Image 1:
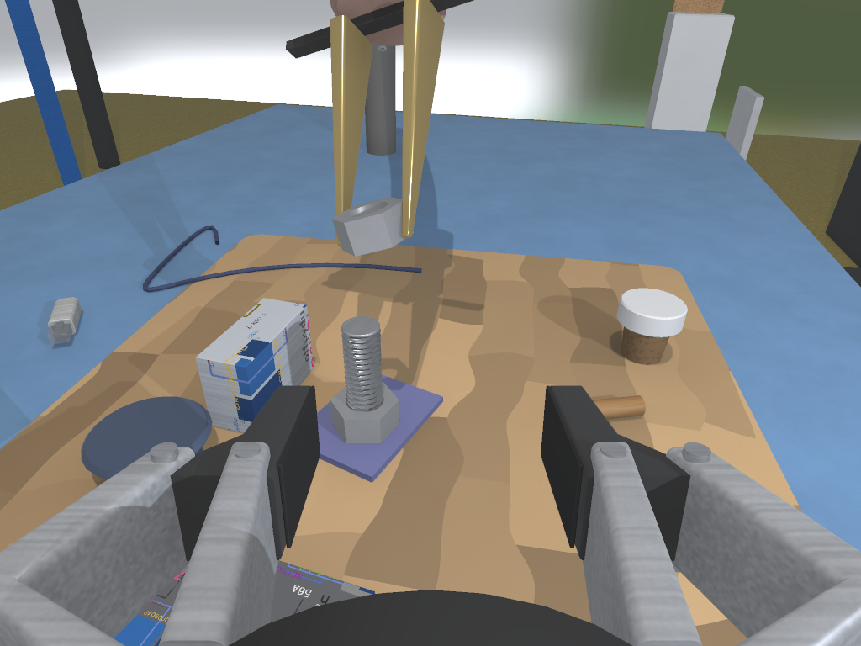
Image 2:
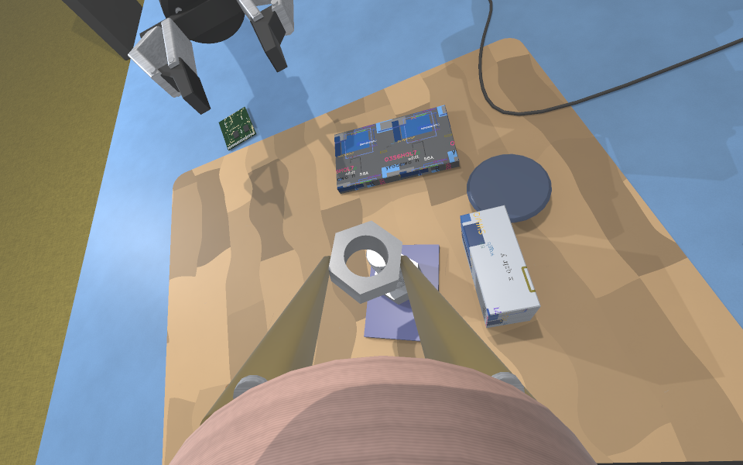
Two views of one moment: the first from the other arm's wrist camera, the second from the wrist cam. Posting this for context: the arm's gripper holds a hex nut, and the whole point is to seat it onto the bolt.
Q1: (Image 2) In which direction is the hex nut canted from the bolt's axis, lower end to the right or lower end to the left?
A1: left
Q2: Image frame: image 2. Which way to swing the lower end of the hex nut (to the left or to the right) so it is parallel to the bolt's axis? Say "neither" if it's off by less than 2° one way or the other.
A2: right
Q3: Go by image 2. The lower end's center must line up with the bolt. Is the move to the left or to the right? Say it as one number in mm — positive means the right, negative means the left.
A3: -0.7
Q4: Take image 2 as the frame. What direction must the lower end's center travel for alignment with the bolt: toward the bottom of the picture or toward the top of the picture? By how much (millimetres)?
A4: 21.8 mm up
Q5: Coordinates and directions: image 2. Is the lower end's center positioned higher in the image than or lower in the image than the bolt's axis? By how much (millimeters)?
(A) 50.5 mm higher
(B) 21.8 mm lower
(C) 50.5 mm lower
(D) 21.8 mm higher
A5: B
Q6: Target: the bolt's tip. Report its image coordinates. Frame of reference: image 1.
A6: [360, 325]
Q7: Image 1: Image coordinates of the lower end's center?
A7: [377, 242]
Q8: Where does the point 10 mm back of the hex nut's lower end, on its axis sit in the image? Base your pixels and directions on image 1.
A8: [371, 222]
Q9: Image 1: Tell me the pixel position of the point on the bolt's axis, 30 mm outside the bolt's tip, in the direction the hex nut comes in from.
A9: [357, 270]
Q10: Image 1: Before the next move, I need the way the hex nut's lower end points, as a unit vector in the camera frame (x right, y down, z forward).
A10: [0.26, 0.87, 0.41]
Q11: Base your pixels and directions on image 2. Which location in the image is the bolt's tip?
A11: [380, 252]
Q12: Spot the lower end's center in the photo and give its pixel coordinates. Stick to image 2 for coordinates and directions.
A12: [365, 268]
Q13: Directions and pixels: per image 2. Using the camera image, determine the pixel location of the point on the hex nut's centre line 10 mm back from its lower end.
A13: [365, 261]
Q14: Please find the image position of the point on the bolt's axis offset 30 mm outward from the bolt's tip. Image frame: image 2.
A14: [367, 233]
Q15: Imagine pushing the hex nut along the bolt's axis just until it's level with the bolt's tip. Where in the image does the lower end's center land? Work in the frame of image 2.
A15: [382, 287]
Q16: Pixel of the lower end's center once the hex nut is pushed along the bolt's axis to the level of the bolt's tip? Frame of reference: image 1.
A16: [379, 305]
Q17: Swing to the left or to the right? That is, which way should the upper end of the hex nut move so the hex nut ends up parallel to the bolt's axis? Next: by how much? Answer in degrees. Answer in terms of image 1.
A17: 15° right
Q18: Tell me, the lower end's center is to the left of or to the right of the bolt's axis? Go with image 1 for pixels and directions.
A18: right
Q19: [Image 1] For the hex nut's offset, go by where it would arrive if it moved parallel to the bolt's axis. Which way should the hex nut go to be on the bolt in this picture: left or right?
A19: left
